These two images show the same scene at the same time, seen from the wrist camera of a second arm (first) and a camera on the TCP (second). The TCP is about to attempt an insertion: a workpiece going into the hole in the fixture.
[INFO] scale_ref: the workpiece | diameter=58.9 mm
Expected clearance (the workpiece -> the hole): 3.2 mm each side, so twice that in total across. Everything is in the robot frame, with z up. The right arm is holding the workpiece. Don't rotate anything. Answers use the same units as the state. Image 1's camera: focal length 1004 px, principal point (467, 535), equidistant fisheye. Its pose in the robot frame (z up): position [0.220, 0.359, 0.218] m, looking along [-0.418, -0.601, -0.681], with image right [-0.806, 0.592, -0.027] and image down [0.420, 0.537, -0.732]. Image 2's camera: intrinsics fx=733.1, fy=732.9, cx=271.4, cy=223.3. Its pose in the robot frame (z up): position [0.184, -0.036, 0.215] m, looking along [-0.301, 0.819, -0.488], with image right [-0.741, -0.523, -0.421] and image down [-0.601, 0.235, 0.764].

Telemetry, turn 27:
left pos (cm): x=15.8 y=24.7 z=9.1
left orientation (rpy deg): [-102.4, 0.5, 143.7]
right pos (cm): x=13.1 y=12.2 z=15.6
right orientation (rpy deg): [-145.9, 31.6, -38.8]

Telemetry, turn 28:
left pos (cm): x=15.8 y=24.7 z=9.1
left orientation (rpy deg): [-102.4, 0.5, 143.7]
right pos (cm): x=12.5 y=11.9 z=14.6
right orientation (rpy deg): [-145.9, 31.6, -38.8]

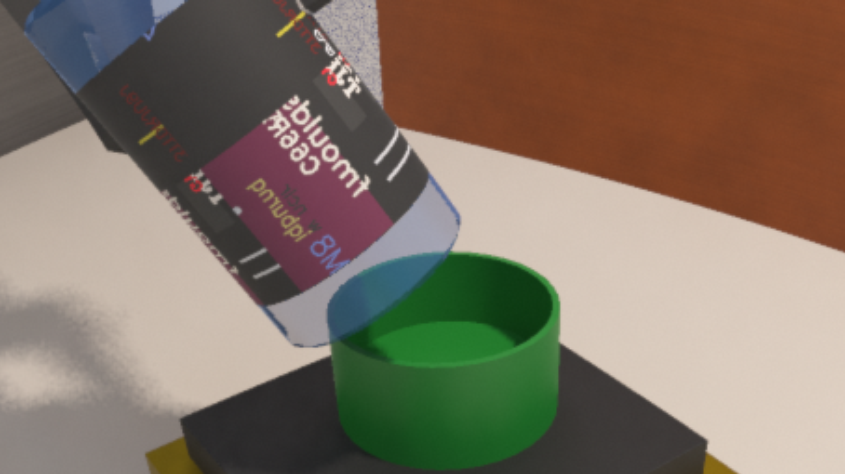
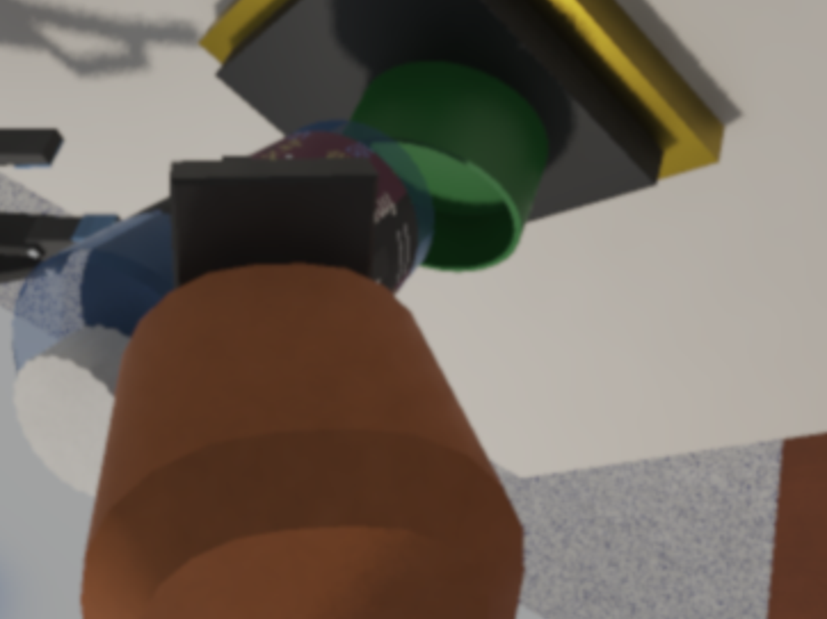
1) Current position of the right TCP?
x=12.5 y=11.9 z=14.6
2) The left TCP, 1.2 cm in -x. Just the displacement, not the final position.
x=-1.2 y=0.0 z=0.0
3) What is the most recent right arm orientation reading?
[-145.9, 31.6, -38.8]
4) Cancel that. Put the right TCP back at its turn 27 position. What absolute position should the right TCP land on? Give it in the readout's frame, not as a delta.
x=13.1 y=12.2 z=15.6
